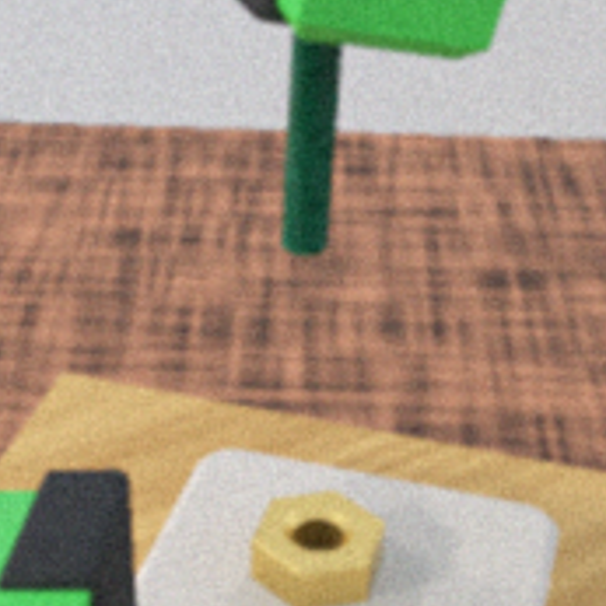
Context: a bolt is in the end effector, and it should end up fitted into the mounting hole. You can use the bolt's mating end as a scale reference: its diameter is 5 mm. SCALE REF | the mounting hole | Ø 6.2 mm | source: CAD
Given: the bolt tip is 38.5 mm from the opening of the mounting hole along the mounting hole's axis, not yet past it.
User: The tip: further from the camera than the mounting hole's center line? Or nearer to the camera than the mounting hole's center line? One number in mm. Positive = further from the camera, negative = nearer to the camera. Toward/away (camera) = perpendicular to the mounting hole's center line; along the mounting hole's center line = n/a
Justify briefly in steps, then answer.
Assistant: Tip at (304, 244), mounting hole at (318, 528)
Gap along the axis ≈ 38.5 mm
Pushed straight in, it lands at (293, 535)
Its miss has a component of 7.8 px nearer to the camera
Scale that way ≈ 5.51 px/mm
Offset = 7.8 / 5.51 = 1.4 mm
=> -1.4
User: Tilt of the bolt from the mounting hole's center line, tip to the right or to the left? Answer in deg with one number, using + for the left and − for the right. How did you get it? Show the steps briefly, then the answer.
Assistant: Tip at (304, 244)
20 mm back along its center line: (316, 58)
If it were straight, that would be at (311, 54)
The difference has a component of 4.8 px to the right
At about 10.84 px/mm, that's 4.8 / 10.84 = 0.4 mm
Its back end leans asin(0.4 / 20) = 1° that way, so its tip points to the left
=> 1
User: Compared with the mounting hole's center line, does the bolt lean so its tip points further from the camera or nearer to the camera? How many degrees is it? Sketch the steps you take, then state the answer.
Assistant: If it were straight, the bolt would be seen about 61° from end-on
It's seen about 58° from end-on
Its back end leans 61 - 58 = 3° nearer to the camera, so its tip points further from the camera
=> 3° further
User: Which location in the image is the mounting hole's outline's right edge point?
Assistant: (345, 530)
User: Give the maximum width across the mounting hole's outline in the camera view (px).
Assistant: 53
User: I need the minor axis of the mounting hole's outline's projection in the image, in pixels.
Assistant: 34
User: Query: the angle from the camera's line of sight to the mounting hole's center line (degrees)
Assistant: 50
